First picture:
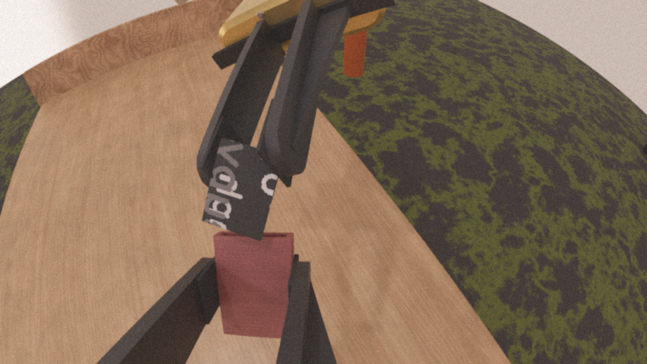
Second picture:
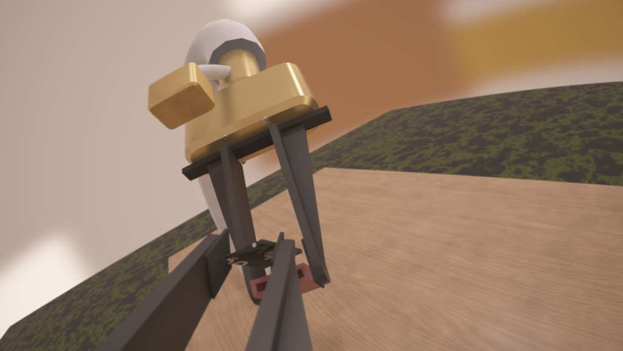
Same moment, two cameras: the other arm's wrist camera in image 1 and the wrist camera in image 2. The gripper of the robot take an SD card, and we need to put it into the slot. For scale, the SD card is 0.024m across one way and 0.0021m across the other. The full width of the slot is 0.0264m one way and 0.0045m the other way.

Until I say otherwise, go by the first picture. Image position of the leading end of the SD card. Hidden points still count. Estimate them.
[231, 230]
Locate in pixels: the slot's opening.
[253, 234]
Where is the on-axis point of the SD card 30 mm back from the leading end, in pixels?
[250, 152]
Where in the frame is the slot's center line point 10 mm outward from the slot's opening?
[252, 209]
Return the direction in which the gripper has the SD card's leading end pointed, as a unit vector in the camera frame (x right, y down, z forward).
[-0.28, 0.95, 0.09]
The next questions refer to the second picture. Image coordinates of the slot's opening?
[278, 280]
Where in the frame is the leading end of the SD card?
[282, 259]
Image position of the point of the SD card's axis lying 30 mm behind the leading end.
[243, 251]
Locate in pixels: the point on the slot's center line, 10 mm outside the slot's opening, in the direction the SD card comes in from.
[272, 278]
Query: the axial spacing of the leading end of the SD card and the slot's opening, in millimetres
3.5 mm
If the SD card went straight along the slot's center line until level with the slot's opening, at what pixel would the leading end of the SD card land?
[285, 260]
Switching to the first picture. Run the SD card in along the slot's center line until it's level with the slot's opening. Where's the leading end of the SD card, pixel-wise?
[231, 239]
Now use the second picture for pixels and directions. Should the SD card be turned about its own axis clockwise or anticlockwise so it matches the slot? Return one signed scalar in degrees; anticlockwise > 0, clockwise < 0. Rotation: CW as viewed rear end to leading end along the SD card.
2
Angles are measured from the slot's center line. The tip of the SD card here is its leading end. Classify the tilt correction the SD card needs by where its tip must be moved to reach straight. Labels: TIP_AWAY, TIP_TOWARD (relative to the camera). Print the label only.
TIP_AWAY
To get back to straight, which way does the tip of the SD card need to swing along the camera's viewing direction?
Away from the camera
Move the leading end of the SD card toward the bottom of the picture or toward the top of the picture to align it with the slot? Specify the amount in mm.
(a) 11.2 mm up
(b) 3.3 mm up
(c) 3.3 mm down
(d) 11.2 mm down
d
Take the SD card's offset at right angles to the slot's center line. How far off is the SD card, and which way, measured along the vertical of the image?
11.2 mm toward the top
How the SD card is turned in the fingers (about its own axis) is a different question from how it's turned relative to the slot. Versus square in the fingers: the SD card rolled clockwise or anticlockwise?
anticlockwise
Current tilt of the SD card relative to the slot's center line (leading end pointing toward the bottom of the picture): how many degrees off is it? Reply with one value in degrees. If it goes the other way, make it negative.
-9
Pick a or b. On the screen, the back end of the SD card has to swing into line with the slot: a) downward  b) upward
b
